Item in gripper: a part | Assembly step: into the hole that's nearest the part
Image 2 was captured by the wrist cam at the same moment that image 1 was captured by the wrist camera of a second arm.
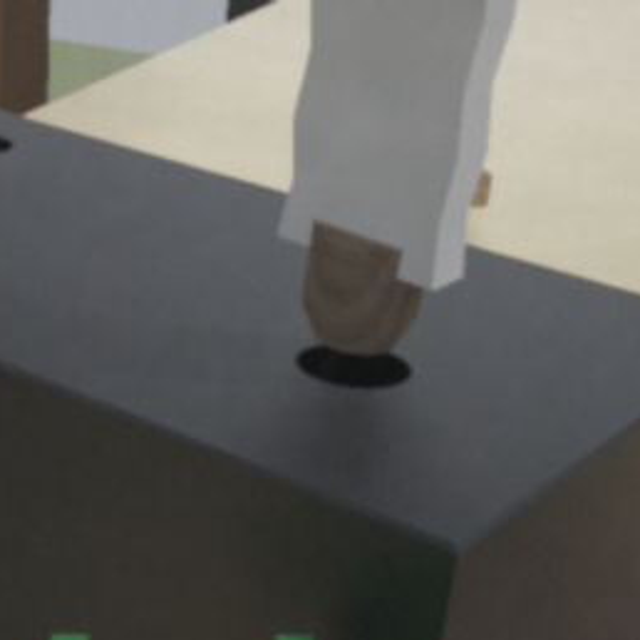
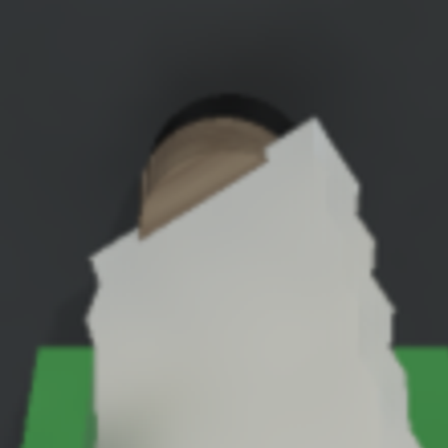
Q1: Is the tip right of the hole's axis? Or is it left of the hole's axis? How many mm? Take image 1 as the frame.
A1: 0.3 mm left
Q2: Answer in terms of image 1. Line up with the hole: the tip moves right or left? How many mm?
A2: 0.3 mm right
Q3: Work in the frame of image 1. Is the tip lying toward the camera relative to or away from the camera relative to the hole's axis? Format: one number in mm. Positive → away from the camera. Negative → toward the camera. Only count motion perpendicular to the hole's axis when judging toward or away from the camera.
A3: 0.6
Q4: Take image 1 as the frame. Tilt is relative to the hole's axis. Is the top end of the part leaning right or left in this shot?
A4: Right.
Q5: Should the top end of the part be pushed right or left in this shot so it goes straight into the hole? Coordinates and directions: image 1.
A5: Left.
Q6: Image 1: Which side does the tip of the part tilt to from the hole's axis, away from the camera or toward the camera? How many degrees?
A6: 1.5° away
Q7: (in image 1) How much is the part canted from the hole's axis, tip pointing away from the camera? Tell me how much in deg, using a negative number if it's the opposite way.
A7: 1.5
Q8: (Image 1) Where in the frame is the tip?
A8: (354, 336)
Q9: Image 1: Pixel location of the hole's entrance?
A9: (353, 365)
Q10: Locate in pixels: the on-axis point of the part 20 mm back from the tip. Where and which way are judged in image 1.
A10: (385, 154)
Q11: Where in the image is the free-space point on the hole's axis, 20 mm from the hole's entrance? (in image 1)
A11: (377, 183)
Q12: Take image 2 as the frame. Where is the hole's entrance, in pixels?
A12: (229, 172)
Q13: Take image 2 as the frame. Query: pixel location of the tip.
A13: (221, 184)
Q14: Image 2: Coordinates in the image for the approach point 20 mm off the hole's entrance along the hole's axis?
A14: (228, 260)
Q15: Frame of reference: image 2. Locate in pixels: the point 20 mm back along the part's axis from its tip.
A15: (229, 270)
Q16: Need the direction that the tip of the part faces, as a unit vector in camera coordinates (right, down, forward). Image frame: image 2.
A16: [-0.04, -0.34, 0.94]
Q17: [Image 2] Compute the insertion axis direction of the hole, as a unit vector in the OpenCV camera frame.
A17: [0.00, -0.36, 0.93]
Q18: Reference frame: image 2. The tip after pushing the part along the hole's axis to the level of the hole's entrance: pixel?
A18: (221, 172)
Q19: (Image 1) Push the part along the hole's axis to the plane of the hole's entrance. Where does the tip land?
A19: (351, 363)
